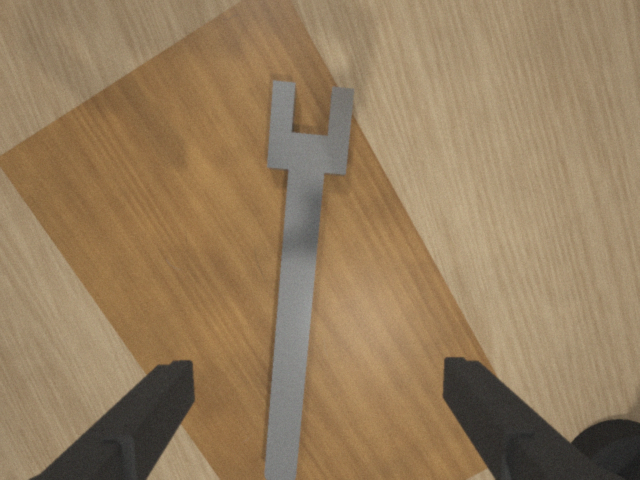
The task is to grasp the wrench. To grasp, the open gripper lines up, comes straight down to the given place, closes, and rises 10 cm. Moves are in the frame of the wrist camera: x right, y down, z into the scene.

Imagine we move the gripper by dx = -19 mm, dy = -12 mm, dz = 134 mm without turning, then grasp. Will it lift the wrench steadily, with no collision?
Yes

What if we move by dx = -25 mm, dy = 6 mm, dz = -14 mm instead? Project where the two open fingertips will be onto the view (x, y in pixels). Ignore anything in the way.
(77, 429) and (370, 425)

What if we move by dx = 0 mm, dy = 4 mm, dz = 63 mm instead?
(244, 332) and (393, 331)

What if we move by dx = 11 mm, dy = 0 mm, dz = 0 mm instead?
(229, 380) and (477, 377)

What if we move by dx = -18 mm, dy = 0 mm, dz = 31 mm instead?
(181, 346) and (369, 344)
